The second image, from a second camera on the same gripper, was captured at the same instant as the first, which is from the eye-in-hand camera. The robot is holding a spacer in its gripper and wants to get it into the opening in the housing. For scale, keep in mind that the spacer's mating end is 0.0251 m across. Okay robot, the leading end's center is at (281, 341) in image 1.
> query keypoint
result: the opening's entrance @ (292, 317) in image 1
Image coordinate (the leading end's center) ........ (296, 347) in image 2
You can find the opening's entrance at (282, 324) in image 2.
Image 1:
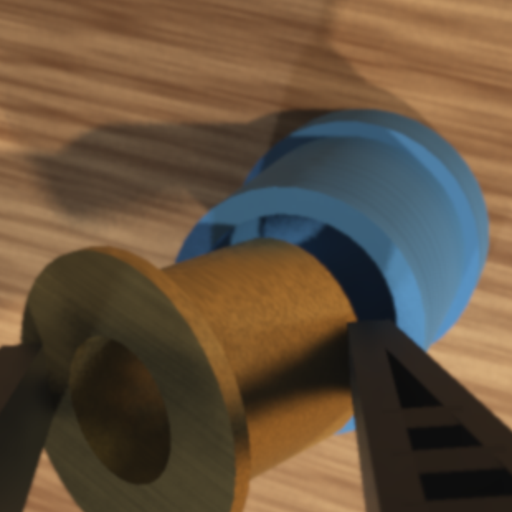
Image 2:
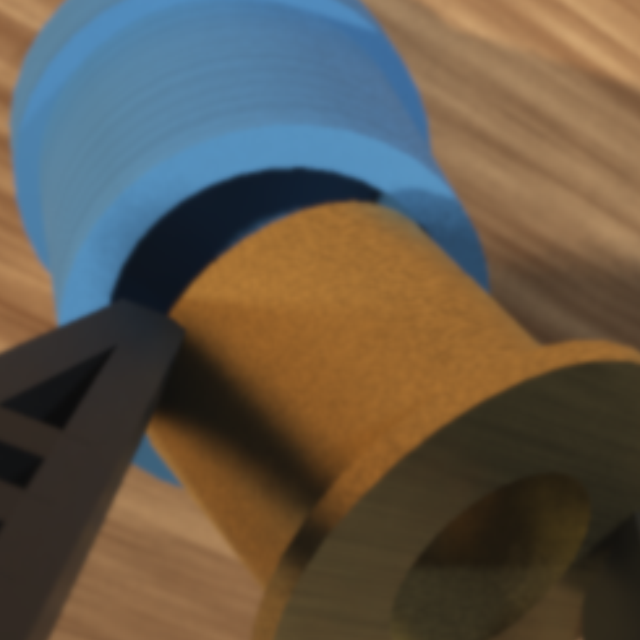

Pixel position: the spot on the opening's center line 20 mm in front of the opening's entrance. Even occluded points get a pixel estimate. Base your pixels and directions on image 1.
(233, 386)
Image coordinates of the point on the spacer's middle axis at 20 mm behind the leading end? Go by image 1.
(152, 396)
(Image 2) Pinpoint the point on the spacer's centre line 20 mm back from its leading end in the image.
(452, 522)
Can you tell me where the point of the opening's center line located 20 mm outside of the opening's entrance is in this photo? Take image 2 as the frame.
(334, 472)
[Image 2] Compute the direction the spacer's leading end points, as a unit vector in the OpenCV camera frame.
[-0.59, -0.60, 0.54]
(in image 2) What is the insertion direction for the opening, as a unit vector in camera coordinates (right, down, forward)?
[-0.29, -0.52, 0.80]
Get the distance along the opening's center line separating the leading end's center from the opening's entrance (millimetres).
5.2 mm
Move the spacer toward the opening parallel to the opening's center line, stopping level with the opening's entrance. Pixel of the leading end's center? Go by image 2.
(284, 312)
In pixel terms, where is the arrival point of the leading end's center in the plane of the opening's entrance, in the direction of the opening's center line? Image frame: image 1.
(295, 324)
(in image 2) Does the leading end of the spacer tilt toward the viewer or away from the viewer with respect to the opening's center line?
Toward
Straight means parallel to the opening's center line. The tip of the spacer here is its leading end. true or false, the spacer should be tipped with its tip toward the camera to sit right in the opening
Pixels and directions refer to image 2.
false
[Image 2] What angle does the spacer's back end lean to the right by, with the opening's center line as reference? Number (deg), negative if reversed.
+17
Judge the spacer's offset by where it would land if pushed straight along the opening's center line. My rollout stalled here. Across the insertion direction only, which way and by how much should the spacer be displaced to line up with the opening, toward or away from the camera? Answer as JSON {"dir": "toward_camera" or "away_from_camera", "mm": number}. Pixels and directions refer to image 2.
{"dir": "away_from_camera", "mm": 0.9}
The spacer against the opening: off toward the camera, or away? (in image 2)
toward the camera
